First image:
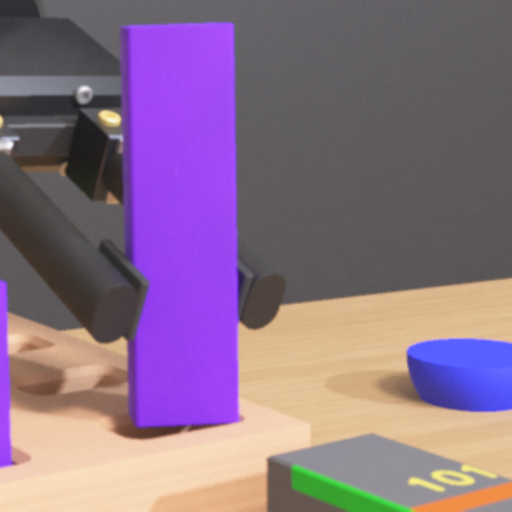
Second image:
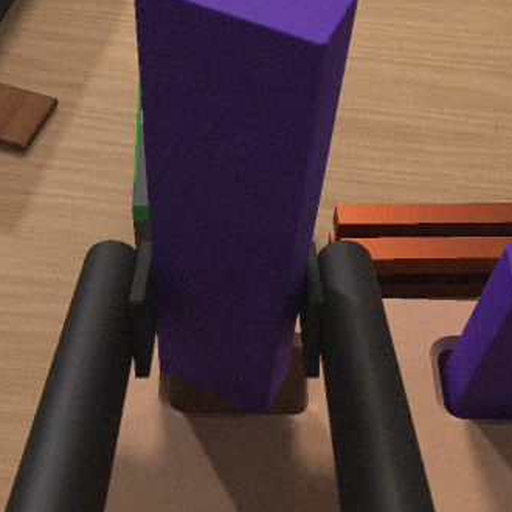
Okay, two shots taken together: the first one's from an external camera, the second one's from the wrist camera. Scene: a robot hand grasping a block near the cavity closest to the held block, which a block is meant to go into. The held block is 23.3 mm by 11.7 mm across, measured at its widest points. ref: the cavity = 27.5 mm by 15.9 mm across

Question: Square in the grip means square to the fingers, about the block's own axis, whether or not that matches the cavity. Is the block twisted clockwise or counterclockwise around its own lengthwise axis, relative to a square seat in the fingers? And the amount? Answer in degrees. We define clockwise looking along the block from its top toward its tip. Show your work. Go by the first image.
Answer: Across its tip, its midline runs from (131, 420) to (234, 415)
Square in the fingers, that would run from (139, 426) to (225, 410)
So it's rolled about 24° clockwise
So: Clockwise, 24°
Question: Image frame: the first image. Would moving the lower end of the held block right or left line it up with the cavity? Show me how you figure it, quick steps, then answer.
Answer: Tip at (183, 417), cavity at (169, 420)
Gap along the axis ≈ 0.2 mm
Pushed straight in, it lands at (183, 418)
Its miss has a component of 13.2 px right
Scale that way ≈ 4.5 px/mm
Offset = 13.2 / 4.5 = 2.9 mm
So: Left
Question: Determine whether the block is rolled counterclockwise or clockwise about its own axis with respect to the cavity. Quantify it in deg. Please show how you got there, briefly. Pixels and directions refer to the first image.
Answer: Across its tip, its midline runs from (131, 420) to (234, 415)
Matched to the cavity, that would run from (139, 426) to (225, 410)
So it's rolled about 24° clockwise
So: Clockwise, 24°
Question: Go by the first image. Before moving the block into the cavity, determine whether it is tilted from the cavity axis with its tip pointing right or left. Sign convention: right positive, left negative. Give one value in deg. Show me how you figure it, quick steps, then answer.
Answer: Tip at (183, 417)
50 mm back along its center line: (178, 197)
If it were straight, that would be at (178, 197)
The difference has a component of 0.0 px right
At about 4.56 px/mm, that's 0.0 / 4.56 = 0.0 mm
Its top leans asin(0.0 / 50) = 0° that way
So: 0
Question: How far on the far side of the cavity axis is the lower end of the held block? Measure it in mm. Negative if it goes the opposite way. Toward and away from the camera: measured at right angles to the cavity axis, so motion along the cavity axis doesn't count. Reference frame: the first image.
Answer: 1.4
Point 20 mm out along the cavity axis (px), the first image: (168, 332)
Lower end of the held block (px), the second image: (223, 369)
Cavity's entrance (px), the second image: (239, 372)
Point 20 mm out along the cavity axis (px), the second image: (244, 318)
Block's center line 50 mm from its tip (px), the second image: (233, 206)
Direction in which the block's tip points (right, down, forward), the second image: [-0.05, 0.57, 0.82]
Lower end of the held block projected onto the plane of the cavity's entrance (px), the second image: (223, 370)
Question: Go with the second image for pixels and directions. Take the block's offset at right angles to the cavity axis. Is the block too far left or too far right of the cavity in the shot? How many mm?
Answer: Left, 3.2 mm
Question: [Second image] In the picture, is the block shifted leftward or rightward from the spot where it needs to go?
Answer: It's shifted leftward.
